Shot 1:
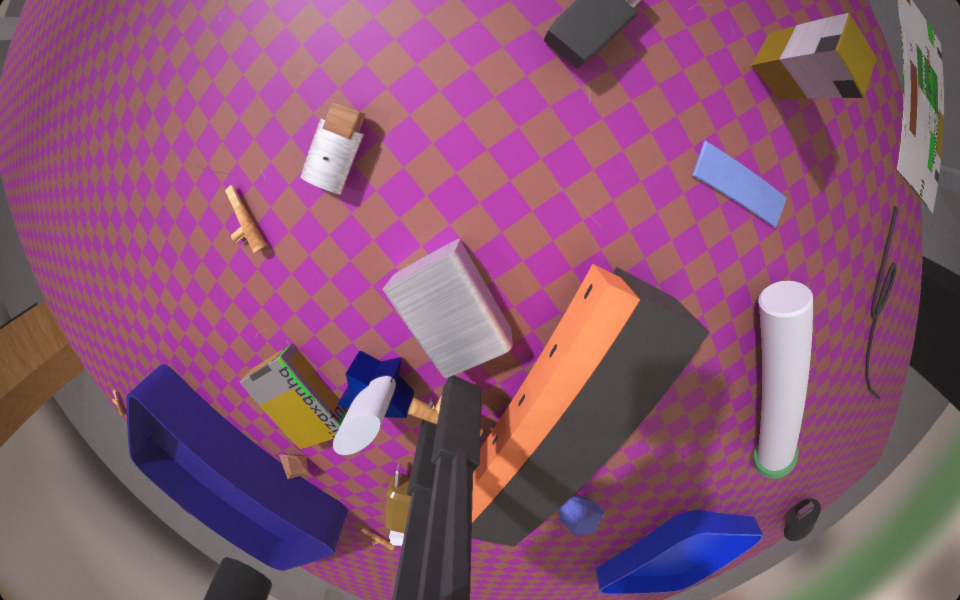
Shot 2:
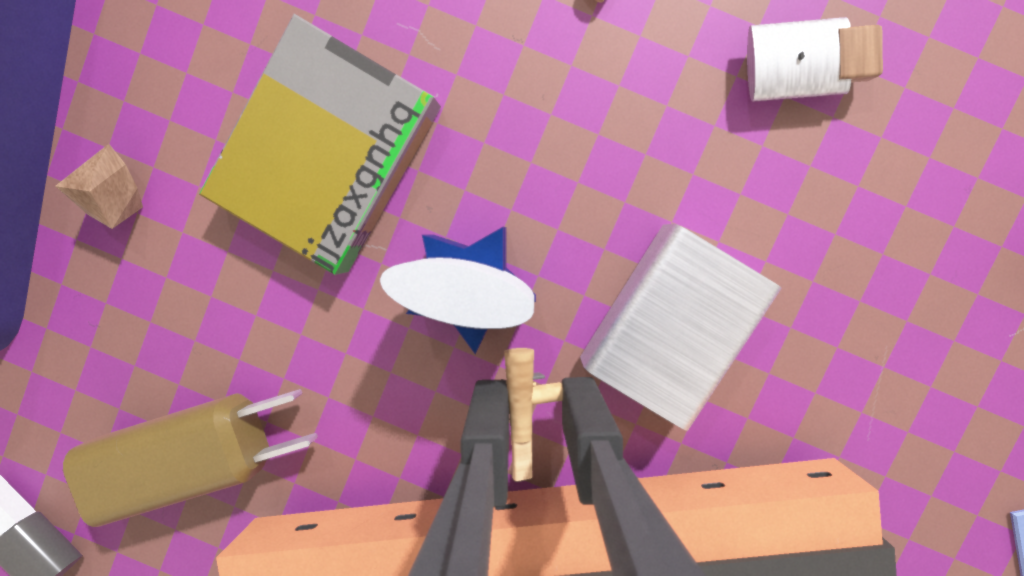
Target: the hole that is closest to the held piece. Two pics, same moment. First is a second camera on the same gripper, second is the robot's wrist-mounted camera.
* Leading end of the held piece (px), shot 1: [480, 434]
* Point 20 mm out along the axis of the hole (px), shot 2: [496, 430]
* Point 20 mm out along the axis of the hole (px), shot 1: [452, 426]
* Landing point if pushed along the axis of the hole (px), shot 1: [500, 440]
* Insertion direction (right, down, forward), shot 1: [0.92, 0.37, 0.12]
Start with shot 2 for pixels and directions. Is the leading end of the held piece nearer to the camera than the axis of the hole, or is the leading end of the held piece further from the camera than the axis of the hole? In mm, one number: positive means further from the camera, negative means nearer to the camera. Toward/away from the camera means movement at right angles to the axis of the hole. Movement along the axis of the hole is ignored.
-5.4
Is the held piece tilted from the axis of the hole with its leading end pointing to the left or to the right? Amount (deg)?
Left, 5.4°
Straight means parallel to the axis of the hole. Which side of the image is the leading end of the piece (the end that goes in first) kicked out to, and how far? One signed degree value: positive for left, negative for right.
5.4°
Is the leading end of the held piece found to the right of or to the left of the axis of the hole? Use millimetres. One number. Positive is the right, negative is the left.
5.0
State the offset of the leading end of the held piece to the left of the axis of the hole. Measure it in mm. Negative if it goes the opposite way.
-5.0
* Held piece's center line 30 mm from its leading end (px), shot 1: [414, 407]
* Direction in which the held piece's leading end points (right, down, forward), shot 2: [0.03, 0.99, 0.11]
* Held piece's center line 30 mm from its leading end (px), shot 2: [519, 356]
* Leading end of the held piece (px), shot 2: [522, 477]
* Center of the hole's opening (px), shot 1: [495, 439]
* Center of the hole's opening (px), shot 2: [506, 506]
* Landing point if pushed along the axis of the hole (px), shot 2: [527, 513]
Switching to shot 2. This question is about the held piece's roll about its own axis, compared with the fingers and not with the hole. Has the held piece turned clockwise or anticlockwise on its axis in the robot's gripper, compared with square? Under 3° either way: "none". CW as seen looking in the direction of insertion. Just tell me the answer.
Anticlockwise
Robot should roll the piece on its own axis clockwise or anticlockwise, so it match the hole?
clockwise
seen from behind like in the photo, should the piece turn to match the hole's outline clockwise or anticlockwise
clockwise
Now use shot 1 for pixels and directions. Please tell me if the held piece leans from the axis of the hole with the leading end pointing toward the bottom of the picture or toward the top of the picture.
Down
